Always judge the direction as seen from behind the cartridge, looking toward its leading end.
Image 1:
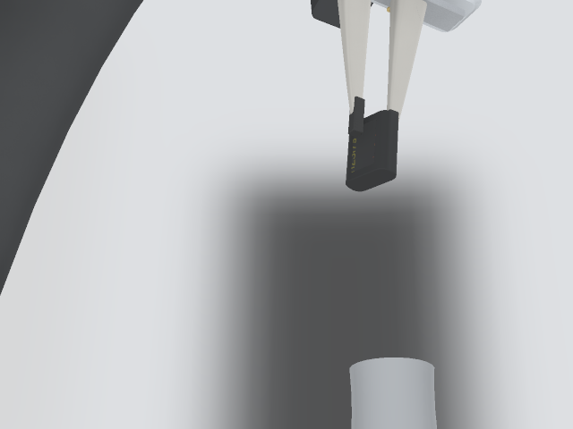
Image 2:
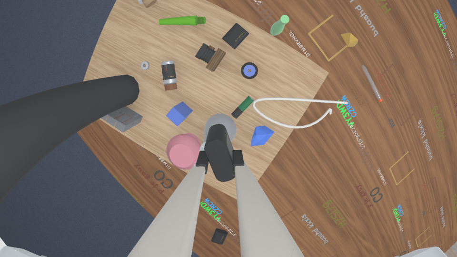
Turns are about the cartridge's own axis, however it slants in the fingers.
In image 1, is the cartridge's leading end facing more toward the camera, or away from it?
Toward
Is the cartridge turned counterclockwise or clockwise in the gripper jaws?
Counterclockwise
